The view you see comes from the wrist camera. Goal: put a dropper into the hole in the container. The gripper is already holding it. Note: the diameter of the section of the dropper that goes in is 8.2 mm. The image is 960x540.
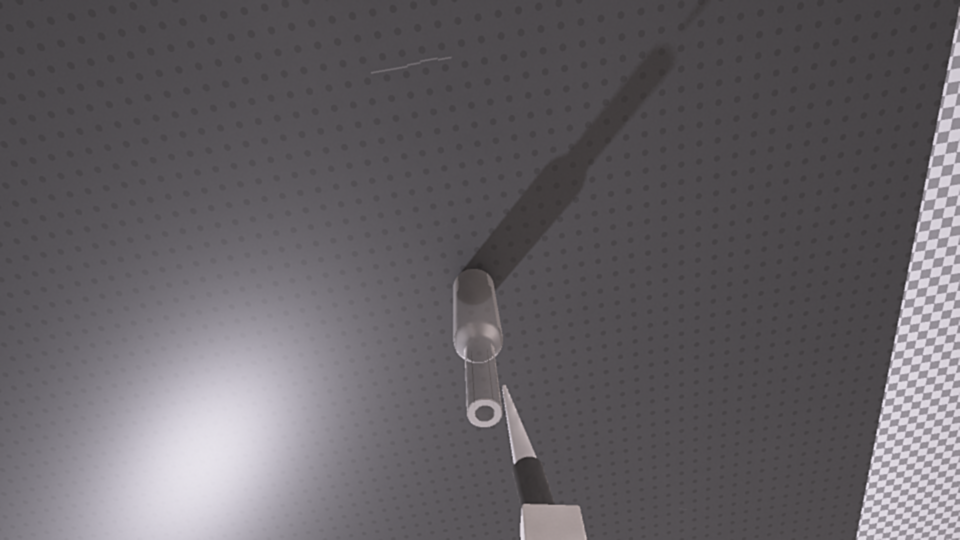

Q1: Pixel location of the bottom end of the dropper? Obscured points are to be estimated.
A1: (504,386)
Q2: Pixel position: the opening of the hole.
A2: (484,413)
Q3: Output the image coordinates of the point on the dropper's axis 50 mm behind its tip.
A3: (527,469)
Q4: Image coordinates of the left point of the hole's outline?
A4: (474,414)
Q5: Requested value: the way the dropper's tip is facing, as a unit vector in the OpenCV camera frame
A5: [-0.11, -0.33, 0.94]
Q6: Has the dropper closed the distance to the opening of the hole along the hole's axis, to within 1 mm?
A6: yes
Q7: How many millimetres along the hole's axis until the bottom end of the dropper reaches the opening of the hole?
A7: 0.2 mm
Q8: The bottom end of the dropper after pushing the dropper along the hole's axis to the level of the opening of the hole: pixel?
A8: (504,386)
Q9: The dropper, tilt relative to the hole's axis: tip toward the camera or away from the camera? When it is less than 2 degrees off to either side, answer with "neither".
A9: away
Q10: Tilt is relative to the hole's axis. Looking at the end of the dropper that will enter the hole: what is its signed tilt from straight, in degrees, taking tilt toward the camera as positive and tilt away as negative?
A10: -3°
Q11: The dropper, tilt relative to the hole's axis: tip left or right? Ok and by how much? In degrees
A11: left, 4 degrees
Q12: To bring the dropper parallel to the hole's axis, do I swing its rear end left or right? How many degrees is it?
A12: left, 4 degrees
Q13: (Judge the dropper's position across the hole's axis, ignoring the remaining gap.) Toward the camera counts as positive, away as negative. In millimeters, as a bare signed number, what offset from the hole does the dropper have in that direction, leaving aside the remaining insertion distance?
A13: 12.9
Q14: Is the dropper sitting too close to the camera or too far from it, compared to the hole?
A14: Too close
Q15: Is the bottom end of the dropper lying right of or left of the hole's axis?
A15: right
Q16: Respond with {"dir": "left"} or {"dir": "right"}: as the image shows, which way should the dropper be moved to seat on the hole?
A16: {"dir": "left"}
